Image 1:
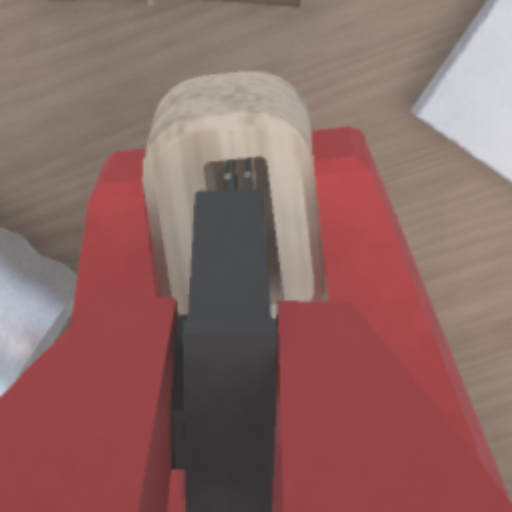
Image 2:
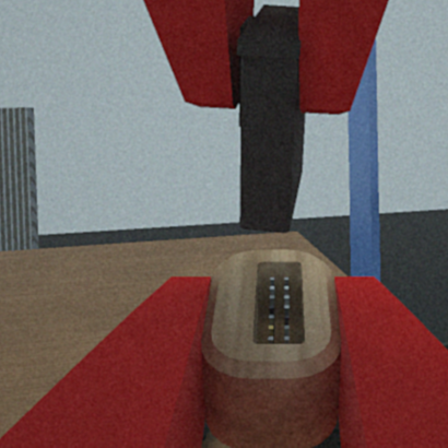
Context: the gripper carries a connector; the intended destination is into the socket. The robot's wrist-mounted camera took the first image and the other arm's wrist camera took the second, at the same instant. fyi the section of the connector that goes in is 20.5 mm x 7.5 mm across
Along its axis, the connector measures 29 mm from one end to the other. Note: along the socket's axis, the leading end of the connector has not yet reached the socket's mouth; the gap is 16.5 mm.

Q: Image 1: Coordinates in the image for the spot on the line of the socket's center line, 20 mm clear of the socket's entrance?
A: (240,323)
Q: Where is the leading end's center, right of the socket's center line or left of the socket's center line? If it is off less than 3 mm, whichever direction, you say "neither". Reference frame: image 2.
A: neither
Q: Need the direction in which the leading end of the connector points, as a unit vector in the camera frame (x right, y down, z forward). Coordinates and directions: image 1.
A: [-0.06, -0.29, 0.96]
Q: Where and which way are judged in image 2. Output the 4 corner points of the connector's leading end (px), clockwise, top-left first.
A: (260,167), (302,171), (289,234), (238,229)
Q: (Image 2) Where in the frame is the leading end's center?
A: (273,198)
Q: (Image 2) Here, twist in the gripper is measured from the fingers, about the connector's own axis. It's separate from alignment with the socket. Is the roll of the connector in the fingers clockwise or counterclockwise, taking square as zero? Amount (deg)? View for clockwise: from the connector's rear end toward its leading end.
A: counterclockwise, 1°
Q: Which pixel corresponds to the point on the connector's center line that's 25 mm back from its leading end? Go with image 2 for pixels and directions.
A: (278,47)
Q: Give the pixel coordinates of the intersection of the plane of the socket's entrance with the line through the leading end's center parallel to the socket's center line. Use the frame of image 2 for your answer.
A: (274,282)
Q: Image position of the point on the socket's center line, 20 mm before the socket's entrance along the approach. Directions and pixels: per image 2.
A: (278,192)
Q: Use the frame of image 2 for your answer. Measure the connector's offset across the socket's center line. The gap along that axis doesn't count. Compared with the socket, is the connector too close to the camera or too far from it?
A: Too far
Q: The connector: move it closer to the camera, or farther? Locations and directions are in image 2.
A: Closer
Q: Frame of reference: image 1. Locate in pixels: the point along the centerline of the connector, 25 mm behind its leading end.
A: (229,414)
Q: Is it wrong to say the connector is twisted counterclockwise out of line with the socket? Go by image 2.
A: Yes
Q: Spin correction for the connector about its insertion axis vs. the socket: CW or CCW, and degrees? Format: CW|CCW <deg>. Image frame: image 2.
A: CCW 7
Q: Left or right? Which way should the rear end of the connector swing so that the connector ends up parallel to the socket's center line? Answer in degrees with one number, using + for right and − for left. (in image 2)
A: -2
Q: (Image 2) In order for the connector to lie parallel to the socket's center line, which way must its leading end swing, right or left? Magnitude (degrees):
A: right, 2°
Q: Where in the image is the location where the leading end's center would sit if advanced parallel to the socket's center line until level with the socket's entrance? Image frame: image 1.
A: (233,204)
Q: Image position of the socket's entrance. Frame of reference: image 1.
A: (244,234)
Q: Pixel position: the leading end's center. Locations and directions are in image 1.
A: (228,272)
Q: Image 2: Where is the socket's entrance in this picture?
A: (279,299)
